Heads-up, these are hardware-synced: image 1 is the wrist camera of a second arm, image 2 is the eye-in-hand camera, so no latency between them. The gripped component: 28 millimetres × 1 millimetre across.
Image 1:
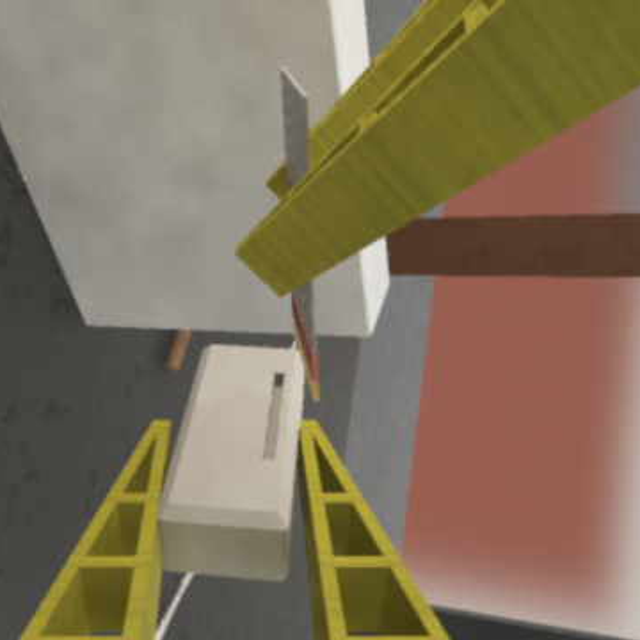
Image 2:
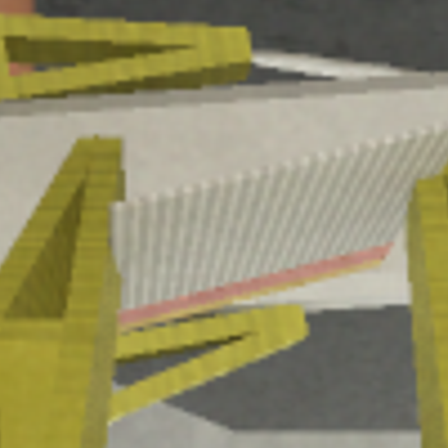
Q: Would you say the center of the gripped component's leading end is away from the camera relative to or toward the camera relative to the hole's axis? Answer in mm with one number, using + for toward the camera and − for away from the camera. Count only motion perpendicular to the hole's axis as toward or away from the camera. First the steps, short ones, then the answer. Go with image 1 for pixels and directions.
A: Tip at (305, 363), hole at (274, 412)
Gap along the axis ≈ 12.8 mm
Pushed straight in, it lands at (302, 415)
Its miss has a component of 1.8 px toward the camera
Scale that way ≈ 2.98 px/mm
Offset = 1.8 / 2.98 = 0.6 mm
Answer: 0.6
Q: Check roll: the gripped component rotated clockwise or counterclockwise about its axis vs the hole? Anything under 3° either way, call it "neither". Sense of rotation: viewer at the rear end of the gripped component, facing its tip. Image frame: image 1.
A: Counterclockwise
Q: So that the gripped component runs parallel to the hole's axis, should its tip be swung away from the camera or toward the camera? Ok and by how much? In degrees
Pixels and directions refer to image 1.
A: 5° away
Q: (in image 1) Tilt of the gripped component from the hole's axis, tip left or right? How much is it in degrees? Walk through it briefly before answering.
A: Tip at (305, 363)
50 mm back along its center line: (293, 86)
If it were straight, that would be at (320, 91)
The difference has a component of 27.9 px left
At about 6.46 px/mm, that's 27.9 / 6.46 = 4.3 mm
Its rear end leans asin(4.3 / 50) = 5° that way, so its tip points right
Answer: 5° right
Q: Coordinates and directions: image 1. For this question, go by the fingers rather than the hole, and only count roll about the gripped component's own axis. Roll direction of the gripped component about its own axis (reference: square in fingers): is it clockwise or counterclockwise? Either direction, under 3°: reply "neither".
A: Counterclockwise
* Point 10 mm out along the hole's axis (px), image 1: (275, 372)
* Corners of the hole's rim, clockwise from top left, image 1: (274, 371), (284, 372), (273, 458), (262, 457)
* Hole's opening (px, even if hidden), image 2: (246, 253)
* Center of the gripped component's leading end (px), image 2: (246, 295)
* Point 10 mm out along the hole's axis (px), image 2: (245, 241)
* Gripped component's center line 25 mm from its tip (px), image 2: (266, 240)
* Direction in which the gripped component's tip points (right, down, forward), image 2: [-0.09, 0.23, 0.97]
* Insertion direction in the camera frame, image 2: [-0.02, 0.14, 0.99]
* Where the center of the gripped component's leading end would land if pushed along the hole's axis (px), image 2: (246, 307)
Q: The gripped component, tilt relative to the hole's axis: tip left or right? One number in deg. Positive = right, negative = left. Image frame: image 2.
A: -4
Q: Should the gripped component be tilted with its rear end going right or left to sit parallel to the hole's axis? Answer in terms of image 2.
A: Left
